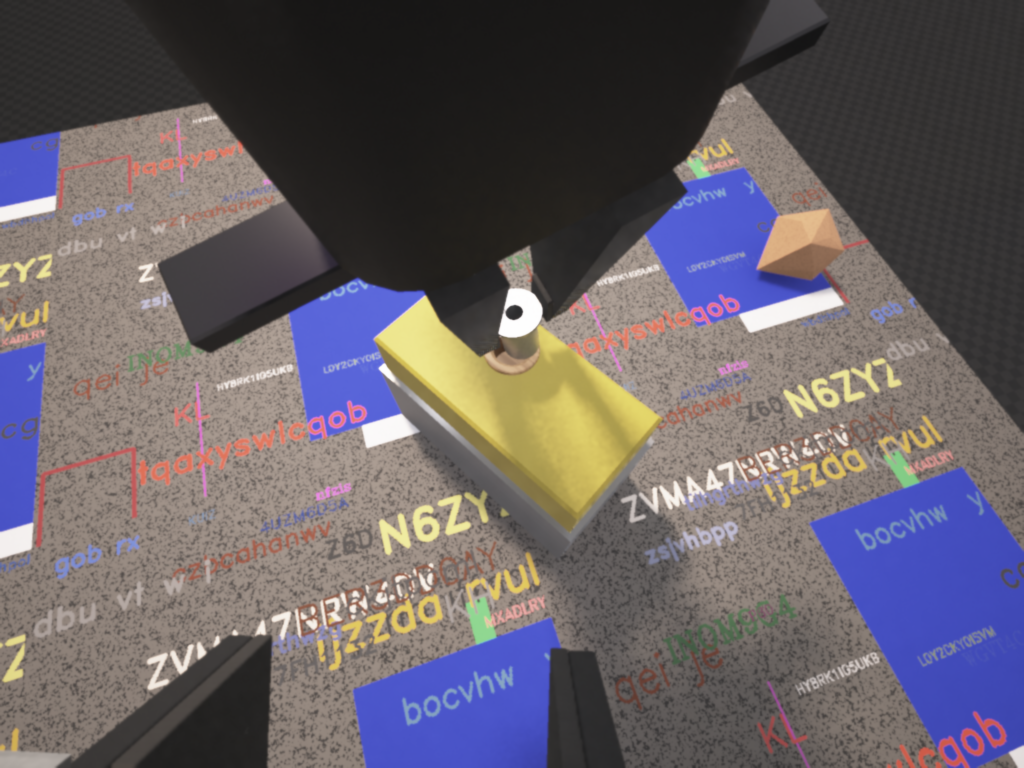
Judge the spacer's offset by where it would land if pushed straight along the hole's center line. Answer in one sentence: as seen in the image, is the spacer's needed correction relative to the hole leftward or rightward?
Its needed correction is leftward.

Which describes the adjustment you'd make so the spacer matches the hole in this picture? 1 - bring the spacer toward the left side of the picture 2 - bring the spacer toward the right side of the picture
1

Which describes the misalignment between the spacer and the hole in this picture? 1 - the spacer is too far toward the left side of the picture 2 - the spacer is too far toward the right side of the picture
2

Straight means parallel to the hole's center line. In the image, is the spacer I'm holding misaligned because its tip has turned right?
Yes

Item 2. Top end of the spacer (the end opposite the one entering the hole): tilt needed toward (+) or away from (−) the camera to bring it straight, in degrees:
-3°

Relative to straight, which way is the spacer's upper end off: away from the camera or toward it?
Its upper end is off toward the camera.

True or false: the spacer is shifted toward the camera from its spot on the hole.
False

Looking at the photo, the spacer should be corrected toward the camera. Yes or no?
Yes

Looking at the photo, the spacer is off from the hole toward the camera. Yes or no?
No
